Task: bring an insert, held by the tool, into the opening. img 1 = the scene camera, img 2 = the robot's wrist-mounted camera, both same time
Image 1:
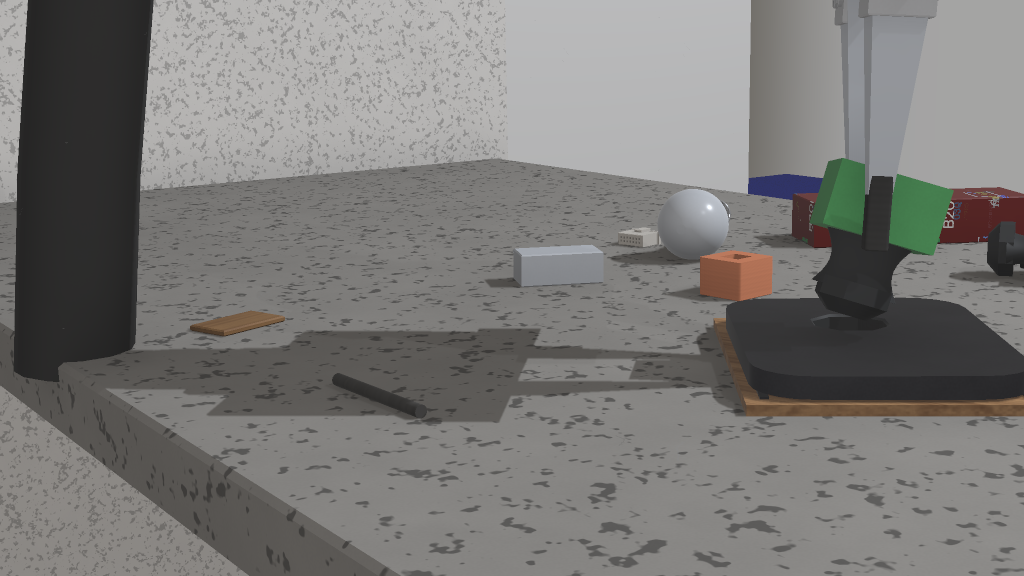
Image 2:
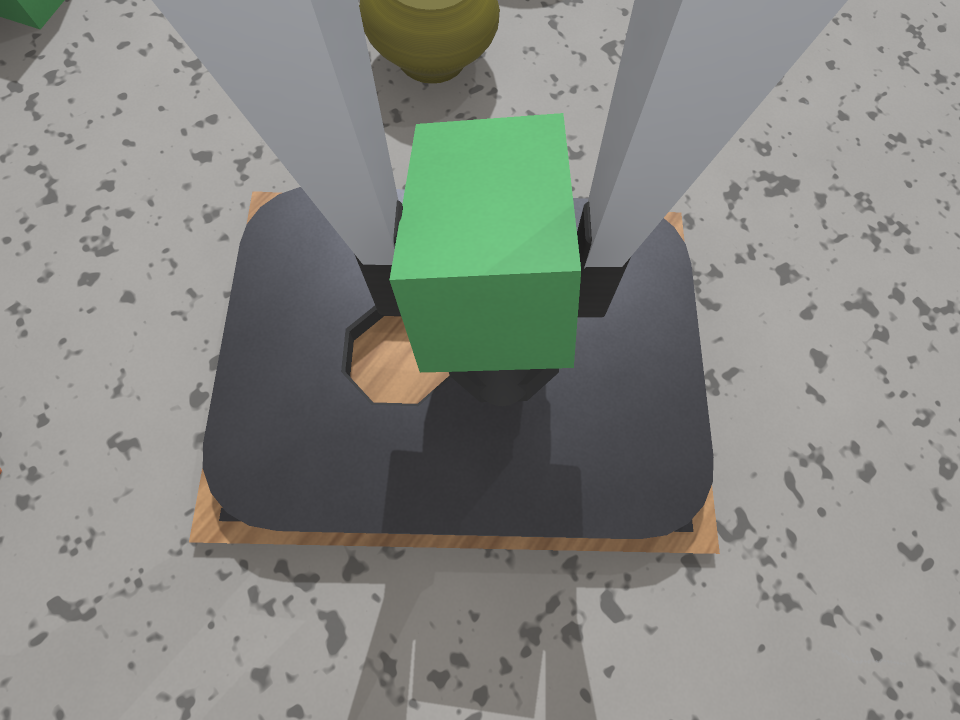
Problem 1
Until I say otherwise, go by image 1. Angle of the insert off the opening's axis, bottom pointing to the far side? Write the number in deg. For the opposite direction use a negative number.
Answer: -12

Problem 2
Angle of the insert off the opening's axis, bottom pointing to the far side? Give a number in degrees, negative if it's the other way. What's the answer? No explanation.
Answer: -12

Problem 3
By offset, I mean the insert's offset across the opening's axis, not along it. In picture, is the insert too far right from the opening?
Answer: No

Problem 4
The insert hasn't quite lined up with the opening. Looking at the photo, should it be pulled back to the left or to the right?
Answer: It should be pulled back to the right.

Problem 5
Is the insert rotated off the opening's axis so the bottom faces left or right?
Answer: left

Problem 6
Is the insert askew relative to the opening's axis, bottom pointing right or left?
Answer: left

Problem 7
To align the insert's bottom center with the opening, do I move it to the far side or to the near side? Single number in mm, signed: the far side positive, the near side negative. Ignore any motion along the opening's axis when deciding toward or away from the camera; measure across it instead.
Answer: 26.7
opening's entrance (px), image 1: (850, 322)
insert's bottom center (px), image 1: (846, 314)
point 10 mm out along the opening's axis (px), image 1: (850, 295)
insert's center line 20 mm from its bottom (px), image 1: (862, 260)
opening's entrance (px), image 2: (398, 352)
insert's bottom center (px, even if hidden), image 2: (505, 368)
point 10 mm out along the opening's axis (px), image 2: (395, 337)
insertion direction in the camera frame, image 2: [-0.05, 0.32, 0.95]
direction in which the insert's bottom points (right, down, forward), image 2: [0.09, 0.58, 0.81]
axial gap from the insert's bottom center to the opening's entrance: 8.5 mm
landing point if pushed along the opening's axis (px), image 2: (501, 379)
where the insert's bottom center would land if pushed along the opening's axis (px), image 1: (845, 338)

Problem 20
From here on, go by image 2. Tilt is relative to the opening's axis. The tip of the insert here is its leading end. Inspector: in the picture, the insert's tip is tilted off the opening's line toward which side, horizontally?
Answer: Right

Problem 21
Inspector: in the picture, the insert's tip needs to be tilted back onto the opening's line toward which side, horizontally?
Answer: Left

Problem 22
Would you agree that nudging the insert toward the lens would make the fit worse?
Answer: Yes

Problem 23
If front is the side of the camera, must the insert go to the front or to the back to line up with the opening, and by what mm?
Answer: To the back, 7.0 mm.
